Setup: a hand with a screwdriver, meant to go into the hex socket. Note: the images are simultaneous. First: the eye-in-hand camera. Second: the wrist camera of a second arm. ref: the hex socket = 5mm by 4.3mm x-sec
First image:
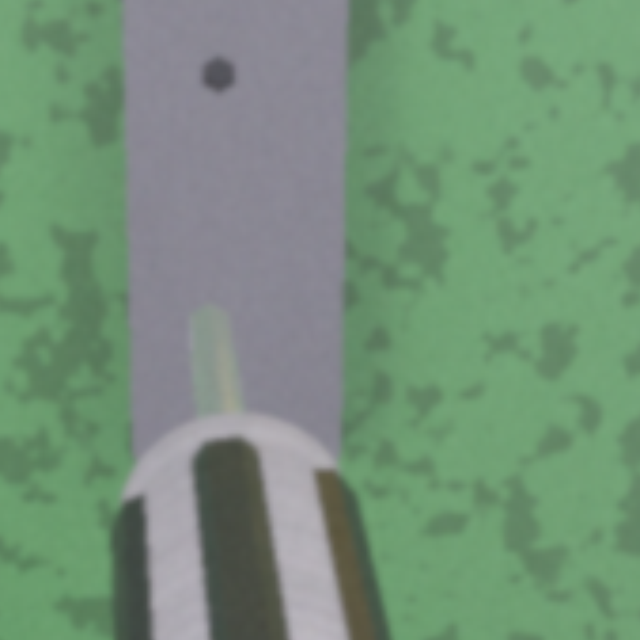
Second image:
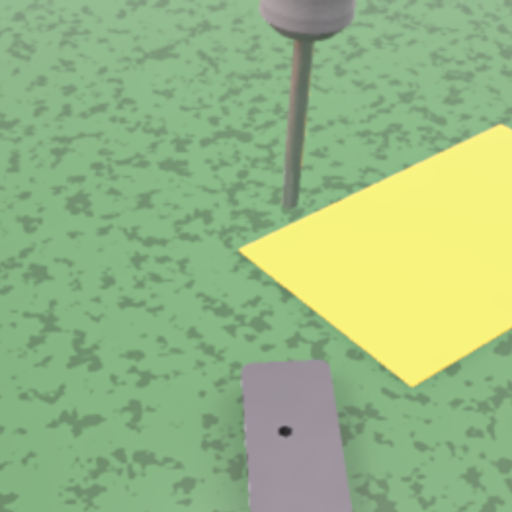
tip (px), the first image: [208, 322]
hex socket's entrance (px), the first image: [218, 74]
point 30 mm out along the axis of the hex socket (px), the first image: [215, 143]
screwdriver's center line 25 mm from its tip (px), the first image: [222, 422]
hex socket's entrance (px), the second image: [285, 431]
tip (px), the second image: [289, 204]
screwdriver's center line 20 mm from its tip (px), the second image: [296, 127]
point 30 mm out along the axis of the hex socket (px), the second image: [286, 358]
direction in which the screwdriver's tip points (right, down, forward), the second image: [-0.06, 0.65, 0.76]
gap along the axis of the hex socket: 0.082 m
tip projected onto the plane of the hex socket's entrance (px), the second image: [286, 437]
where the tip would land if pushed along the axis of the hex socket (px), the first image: [219, 95]
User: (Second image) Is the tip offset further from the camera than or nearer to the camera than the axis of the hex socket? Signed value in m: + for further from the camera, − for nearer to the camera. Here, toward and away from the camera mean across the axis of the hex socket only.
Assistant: -0.003
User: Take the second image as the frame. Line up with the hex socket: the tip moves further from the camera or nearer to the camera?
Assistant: further
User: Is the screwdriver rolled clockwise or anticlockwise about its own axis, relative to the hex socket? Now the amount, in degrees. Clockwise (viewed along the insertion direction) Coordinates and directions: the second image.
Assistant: 0 degrees
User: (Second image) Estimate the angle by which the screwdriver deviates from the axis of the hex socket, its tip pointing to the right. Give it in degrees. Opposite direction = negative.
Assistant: -4
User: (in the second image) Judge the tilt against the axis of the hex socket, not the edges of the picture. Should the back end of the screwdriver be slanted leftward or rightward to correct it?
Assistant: It should be slanted leftward.
